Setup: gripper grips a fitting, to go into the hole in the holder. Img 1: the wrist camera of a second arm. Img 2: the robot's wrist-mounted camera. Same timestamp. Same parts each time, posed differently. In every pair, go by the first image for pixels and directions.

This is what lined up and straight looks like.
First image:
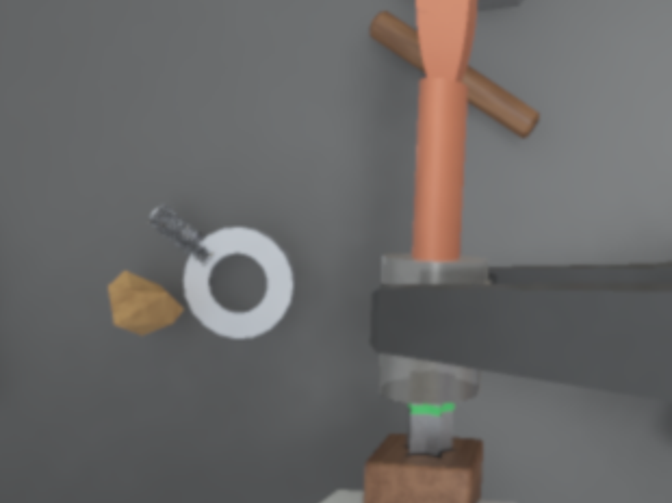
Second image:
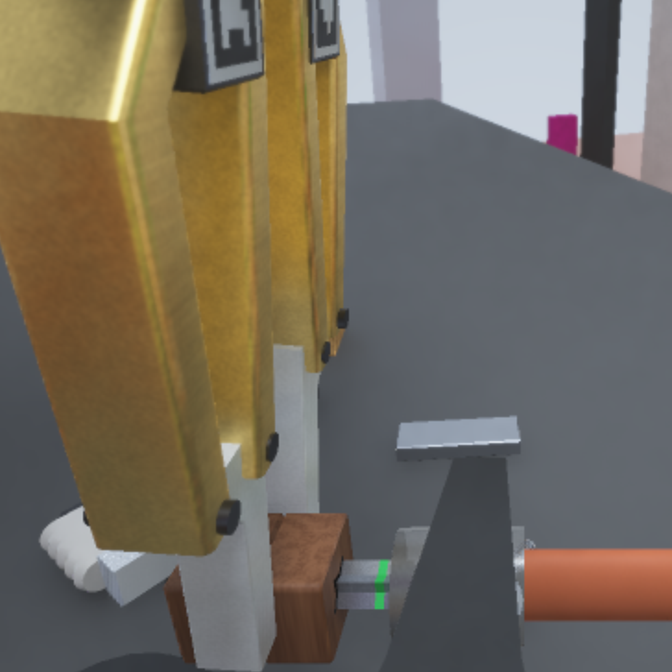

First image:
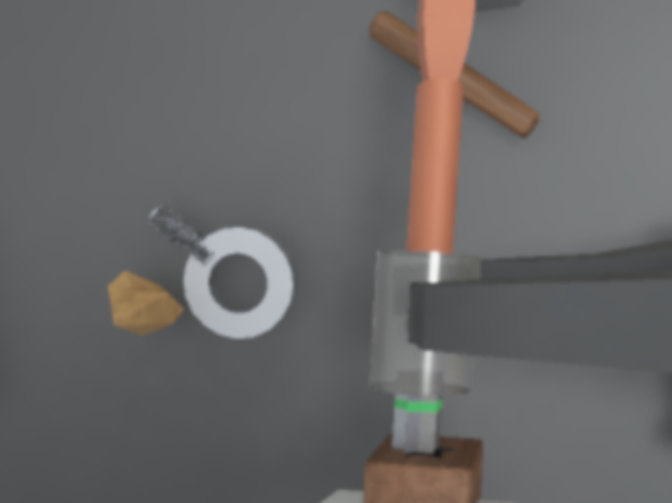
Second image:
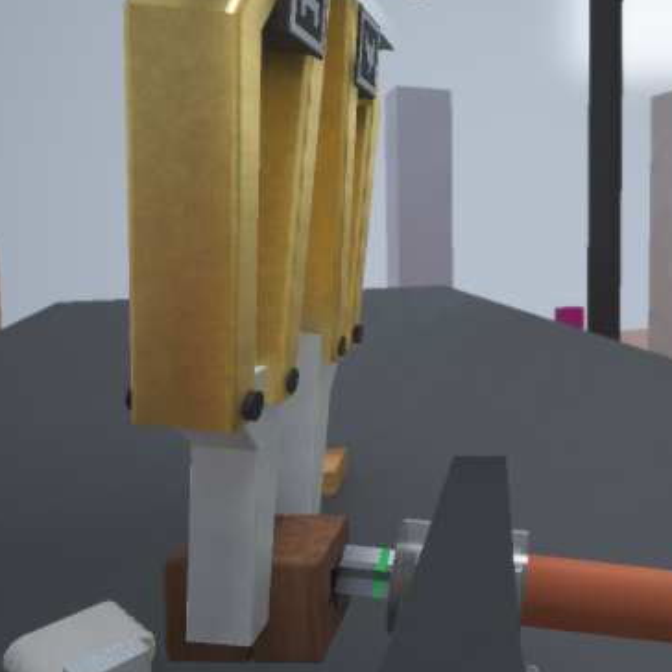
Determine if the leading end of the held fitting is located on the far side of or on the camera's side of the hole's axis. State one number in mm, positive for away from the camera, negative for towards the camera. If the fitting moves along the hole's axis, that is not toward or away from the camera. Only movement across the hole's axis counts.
-1.8
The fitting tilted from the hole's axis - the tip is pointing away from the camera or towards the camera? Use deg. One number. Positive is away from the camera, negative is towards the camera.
-6
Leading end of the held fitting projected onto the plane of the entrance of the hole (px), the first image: (416, 452)
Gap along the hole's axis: 0.6 mm
